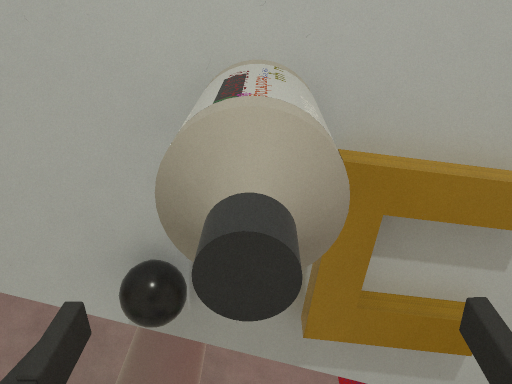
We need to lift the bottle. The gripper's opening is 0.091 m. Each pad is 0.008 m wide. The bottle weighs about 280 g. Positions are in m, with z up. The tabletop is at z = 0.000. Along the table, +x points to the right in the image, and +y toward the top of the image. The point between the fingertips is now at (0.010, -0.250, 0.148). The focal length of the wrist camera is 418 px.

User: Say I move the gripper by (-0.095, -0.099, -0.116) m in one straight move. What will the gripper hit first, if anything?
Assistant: Nothing

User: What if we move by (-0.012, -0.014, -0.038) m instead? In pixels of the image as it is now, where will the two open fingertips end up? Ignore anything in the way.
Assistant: (104, 270) and (370, 266)

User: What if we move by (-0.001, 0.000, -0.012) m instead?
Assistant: (103, 286) and (440, 282)

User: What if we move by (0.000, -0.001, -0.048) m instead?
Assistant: (141, 223) and (402, 218)
